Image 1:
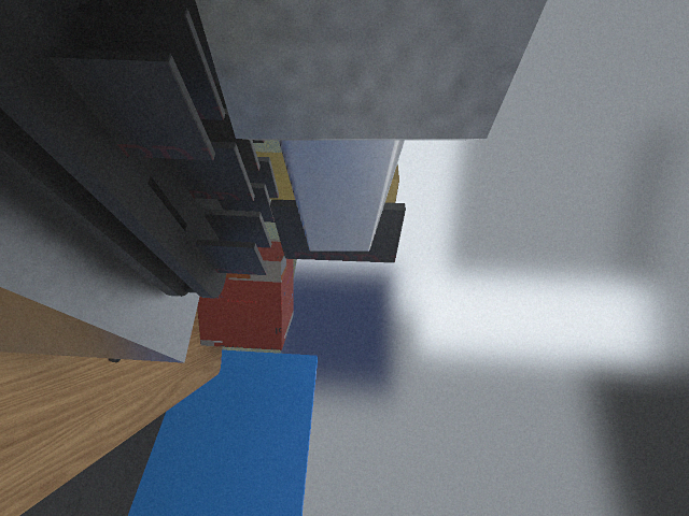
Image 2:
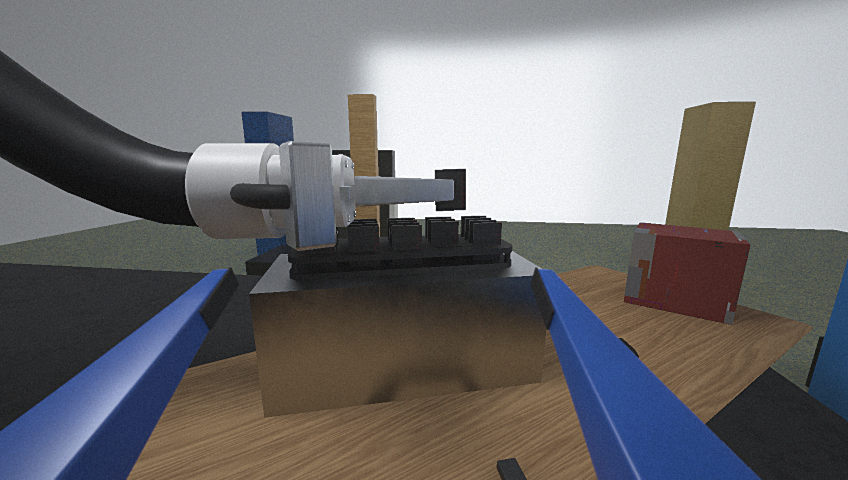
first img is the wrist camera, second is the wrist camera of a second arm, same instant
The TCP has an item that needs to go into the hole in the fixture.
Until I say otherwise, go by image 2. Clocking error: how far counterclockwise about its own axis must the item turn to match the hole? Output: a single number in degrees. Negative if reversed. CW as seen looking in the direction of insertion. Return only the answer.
7
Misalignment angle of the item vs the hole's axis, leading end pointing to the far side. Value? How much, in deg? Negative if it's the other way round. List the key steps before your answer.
If it were straight, the item would be seen about 82° from end-on
It's seen about 81° from end-on
Its back end leans 82 - 81 = 1° to the near side, so its leading end points to the far side
Answer: 1
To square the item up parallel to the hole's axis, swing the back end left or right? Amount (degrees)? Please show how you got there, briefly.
Leading end at (450, 210)
30 mm back along its center line: (450, 171)
If it were straight, that would be at (451, 171)
The difference has a component of 1.4 px left
At about 1.32 px/mm, that's 1.4 / 1.32 = 1.1 mm
Its back end leans asin(1.1 / 30) = 2° that way, so its leading end points right
Answer: right, 2°
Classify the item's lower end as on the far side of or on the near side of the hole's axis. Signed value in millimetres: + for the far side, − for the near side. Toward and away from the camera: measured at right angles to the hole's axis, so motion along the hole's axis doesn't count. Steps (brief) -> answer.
Image 2: leading end at (450, 210), hole at (447, 247)
Image 1: leading end at (278, 231), hole at (169, 206)
Let g be the gap along the axis, d the offset away from image 2's camera, and s the offset to the right in image 2
s ≈ 1.7 mm
In image 2 it looks 28.5 mm out along the axis: 0.97 g + 0.25 d = 28.5
In image 1 it looks 5.4 mm across the axis (down is positive): -0.69 d + 0.73 s = 5.4
Solving: g = 30.9 mm, d = -6.0 mm
Answer: -6.0
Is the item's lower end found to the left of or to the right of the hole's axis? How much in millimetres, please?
right, 1.7 mm
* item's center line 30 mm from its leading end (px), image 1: (392, 235)
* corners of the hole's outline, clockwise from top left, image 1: (150, 175), (187, 224), (185, 231), (147, 183)
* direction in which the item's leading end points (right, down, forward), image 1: [-1.00, -0.04, 0.06]
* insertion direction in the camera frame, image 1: [-1.00, -0.05, 0.03]
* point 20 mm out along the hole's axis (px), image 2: (448, 223)
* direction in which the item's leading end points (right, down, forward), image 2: [0.03, 0.97, 0.24]
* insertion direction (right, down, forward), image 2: [0.00, 0.97, 0.23]
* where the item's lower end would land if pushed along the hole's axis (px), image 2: (449, 249)
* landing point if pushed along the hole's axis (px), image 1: (164, 226)
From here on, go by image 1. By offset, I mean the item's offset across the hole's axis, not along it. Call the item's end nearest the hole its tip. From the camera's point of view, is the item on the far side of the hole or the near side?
The near side
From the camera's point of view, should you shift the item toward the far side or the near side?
The far side
